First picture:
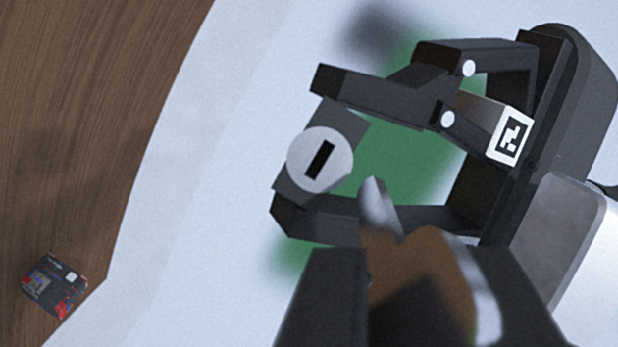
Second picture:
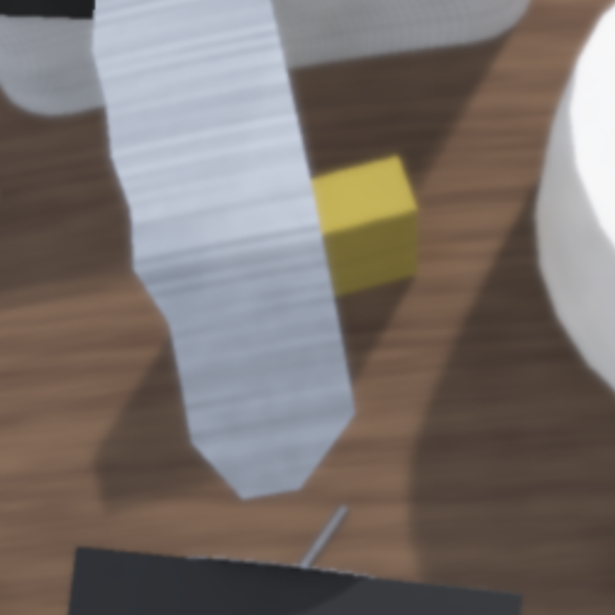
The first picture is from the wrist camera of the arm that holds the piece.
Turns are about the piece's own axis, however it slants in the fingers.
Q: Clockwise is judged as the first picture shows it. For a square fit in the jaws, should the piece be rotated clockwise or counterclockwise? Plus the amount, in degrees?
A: Counterclockwise, 31°
